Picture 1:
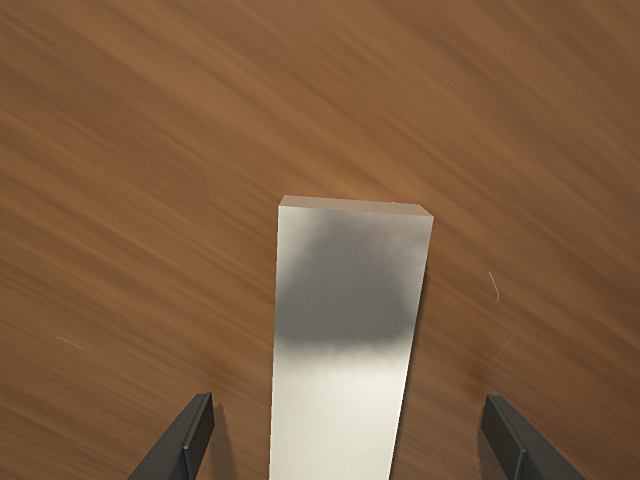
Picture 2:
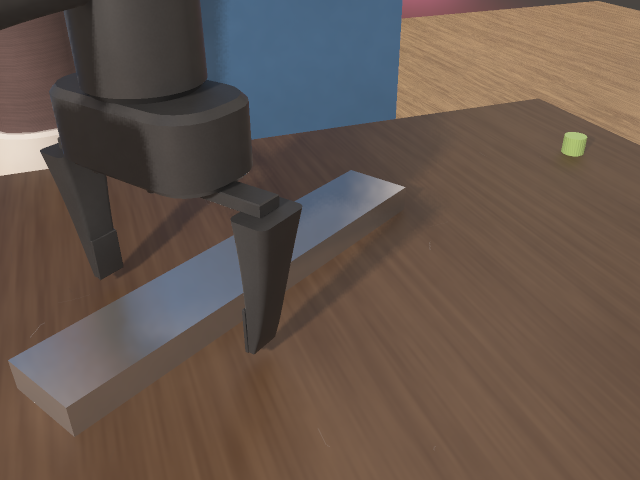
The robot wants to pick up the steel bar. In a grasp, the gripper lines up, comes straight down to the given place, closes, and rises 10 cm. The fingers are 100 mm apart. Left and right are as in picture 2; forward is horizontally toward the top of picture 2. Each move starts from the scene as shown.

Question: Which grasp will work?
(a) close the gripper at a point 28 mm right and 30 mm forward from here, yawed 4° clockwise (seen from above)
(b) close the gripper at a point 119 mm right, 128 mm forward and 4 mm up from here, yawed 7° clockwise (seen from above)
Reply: (a)

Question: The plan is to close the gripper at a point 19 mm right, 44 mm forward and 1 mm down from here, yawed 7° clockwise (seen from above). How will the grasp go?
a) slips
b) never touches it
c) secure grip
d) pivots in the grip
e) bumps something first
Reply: c

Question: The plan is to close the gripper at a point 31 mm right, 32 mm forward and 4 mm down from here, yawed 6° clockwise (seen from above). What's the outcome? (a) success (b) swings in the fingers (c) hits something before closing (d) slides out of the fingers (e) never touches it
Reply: a

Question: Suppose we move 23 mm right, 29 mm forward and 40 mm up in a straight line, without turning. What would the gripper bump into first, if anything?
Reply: Nothing
